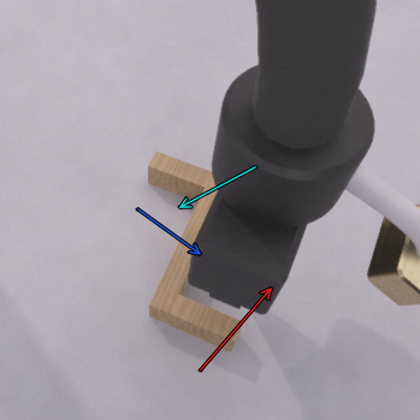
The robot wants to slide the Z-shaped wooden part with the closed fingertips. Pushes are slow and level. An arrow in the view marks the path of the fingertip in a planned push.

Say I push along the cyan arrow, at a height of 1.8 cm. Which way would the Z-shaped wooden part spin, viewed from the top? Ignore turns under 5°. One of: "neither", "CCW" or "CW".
CCW
